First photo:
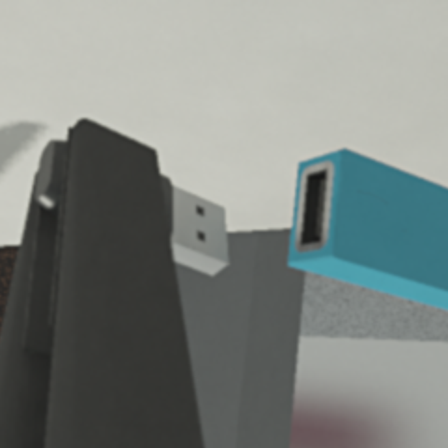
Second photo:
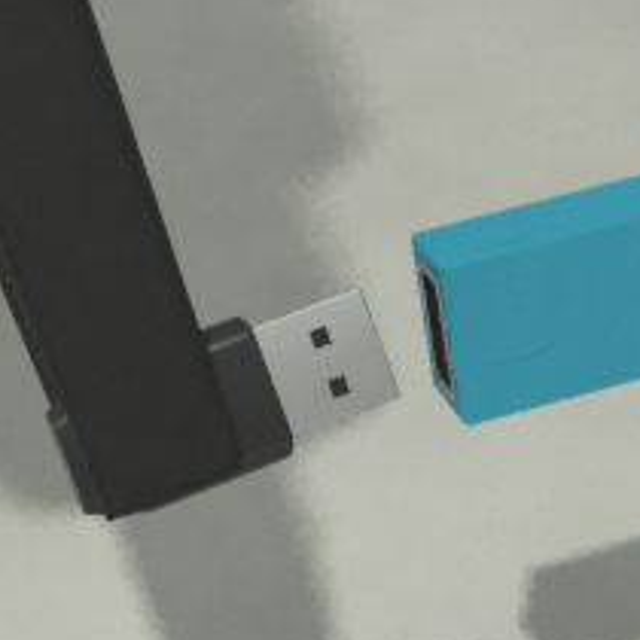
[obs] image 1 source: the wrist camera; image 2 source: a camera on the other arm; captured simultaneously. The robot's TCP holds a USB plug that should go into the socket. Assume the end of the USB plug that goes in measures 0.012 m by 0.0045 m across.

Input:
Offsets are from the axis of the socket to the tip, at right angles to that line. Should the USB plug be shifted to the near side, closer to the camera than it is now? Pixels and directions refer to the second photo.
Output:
No

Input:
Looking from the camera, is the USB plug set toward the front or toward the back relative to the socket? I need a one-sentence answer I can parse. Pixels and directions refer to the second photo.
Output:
It is set toward the front.

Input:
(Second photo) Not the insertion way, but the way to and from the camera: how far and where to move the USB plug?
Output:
13.7 mm farther from the camera

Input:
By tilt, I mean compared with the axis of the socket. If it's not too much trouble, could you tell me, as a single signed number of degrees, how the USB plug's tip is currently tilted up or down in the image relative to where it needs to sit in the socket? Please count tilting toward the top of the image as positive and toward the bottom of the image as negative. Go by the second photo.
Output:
+6°
